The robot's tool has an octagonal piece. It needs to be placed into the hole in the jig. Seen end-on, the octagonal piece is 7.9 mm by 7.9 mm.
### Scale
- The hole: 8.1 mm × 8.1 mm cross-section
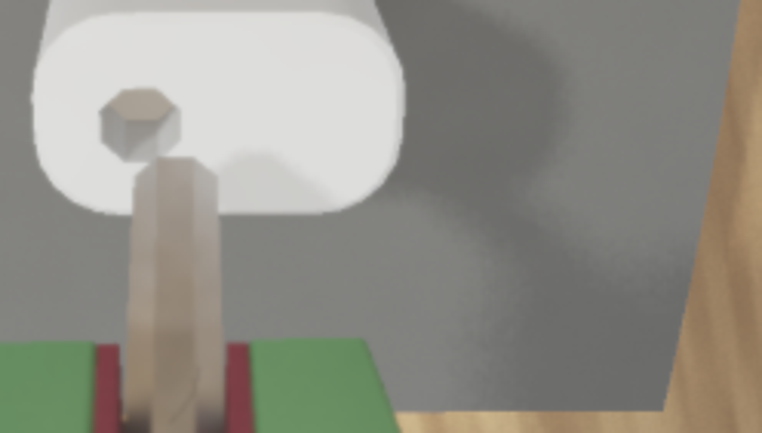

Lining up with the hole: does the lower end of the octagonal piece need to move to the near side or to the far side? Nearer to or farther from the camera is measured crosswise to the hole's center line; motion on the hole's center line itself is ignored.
Near side
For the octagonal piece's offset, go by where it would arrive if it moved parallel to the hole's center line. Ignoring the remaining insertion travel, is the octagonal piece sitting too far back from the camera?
Yes.
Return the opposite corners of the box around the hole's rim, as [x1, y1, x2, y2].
[99, 88, 181, 162]
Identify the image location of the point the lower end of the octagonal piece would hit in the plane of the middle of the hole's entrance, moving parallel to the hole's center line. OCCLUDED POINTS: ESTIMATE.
(174, 148)
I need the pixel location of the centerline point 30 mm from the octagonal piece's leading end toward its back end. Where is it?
(174, 421)
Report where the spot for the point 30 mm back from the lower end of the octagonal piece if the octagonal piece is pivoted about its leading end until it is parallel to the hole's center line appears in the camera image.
(179, 360)
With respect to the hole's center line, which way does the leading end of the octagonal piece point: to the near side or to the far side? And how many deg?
Near side, 12 deg
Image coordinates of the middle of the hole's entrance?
(140, 125)
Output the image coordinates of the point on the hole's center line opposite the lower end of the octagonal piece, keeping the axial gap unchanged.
(139, 165)
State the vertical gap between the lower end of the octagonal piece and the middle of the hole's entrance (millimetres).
9.5 mm
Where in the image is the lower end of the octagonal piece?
(175, 189)
